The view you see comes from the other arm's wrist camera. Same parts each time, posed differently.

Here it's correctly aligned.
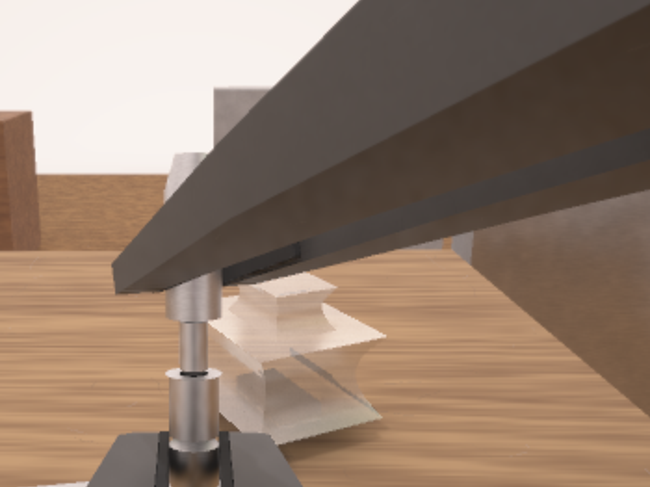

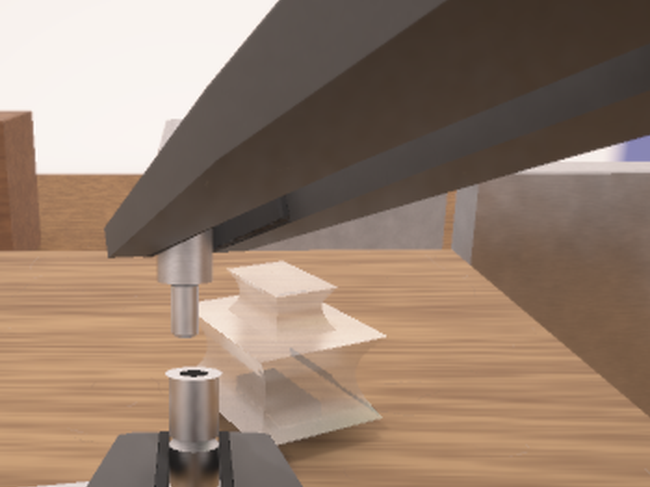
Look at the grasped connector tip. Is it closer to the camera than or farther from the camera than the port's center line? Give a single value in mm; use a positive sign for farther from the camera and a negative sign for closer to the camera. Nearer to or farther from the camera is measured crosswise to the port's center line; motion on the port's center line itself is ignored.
3

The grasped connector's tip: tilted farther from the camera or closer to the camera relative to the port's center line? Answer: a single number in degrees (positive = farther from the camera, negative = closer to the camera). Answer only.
0
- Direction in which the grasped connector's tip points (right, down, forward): [0.00, 1.00, 0.09]

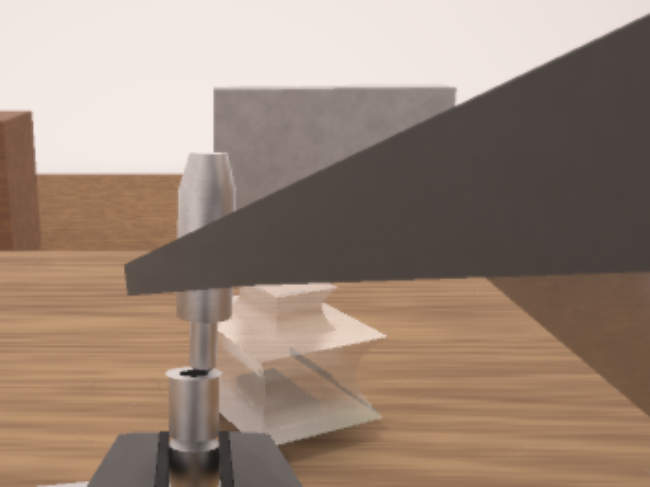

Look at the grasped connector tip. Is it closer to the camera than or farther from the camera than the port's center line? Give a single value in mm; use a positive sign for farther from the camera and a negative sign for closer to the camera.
2

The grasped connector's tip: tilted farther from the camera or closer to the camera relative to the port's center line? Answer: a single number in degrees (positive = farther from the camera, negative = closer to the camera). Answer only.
7
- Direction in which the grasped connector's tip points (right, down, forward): [-0.02, 0.98, 0.20]

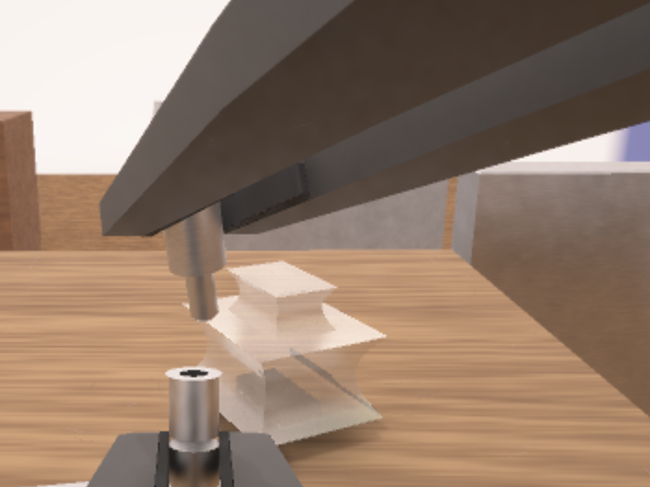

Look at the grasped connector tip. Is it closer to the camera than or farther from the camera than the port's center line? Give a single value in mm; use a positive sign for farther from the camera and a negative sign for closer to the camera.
-1

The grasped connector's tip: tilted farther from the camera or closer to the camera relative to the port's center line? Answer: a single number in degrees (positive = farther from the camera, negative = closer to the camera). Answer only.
18
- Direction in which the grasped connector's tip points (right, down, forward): [0.13, 0.91, 0.39]

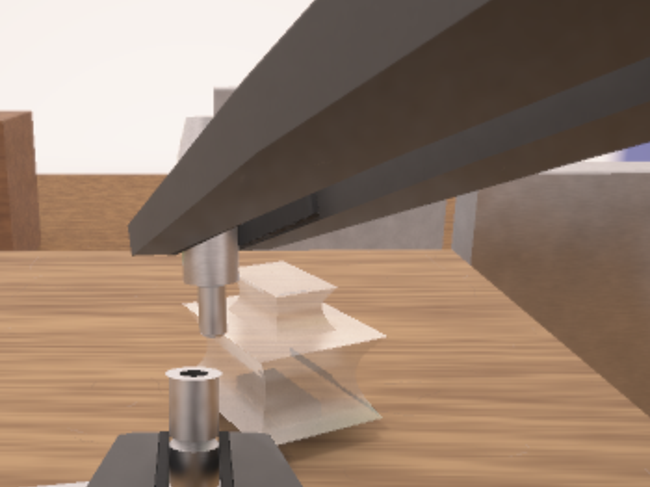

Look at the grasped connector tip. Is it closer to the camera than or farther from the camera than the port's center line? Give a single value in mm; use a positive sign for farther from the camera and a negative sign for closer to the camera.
2

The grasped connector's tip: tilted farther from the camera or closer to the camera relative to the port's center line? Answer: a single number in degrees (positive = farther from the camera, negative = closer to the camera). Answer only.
5
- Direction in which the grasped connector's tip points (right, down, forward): [0.04, 0.98, 0.17]

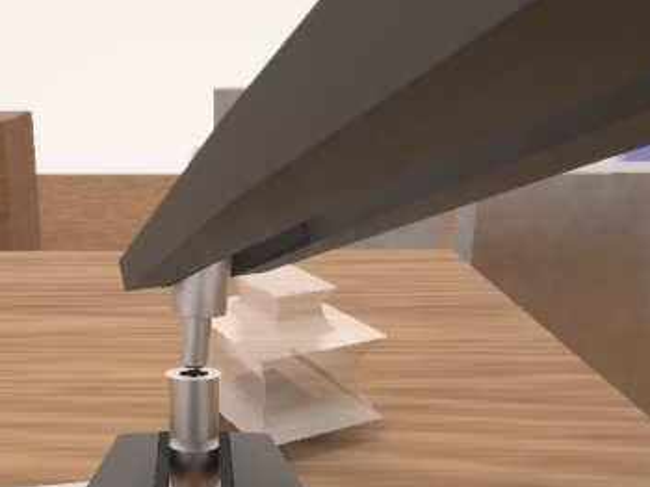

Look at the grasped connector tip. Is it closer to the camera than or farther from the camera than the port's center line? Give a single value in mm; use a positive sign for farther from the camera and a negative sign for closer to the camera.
0

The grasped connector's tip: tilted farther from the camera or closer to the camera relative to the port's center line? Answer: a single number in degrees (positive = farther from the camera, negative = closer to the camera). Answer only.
3
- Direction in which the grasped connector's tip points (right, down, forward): [-0.09, 0.99, 0.14]
